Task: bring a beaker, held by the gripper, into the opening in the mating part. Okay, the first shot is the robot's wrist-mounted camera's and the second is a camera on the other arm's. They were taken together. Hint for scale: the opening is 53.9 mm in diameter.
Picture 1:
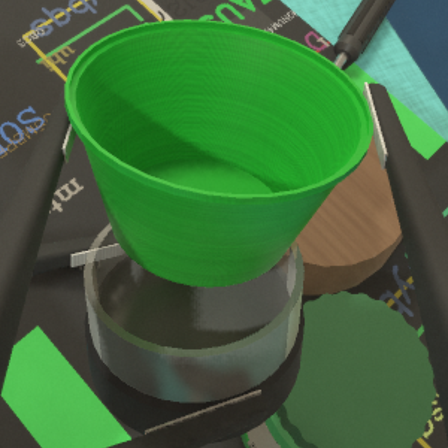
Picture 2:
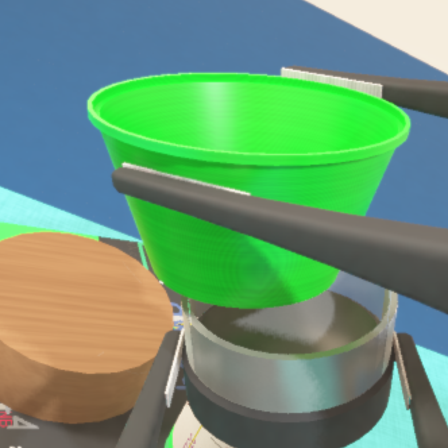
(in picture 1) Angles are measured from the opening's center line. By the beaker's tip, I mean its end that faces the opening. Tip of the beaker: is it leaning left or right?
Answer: Left.

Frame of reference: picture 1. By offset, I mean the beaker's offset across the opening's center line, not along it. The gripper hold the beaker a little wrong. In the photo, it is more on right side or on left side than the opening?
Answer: Right side

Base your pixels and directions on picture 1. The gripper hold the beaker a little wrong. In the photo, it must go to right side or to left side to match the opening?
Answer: Left side

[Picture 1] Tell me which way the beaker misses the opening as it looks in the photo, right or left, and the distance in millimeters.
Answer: Right, 2 millimeters

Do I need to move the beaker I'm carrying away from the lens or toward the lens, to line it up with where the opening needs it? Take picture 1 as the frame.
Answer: I need to move it toward the lens.

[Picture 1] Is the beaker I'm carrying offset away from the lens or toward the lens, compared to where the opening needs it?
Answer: It's offset away from the lens.

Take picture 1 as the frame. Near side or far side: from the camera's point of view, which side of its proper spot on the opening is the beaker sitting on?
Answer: Far side
